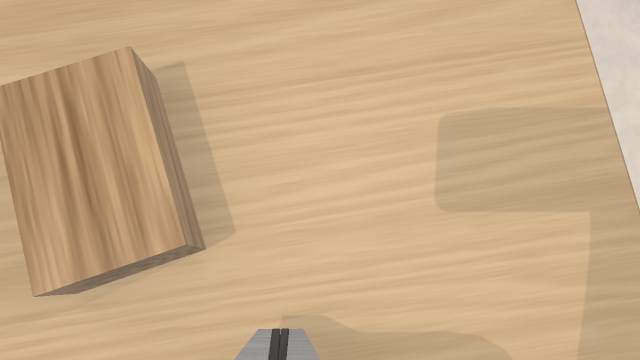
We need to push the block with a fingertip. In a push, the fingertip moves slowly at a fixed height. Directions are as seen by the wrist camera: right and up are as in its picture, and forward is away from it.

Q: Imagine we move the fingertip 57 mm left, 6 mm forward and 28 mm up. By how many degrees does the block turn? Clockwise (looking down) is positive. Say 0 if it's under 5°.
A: 25
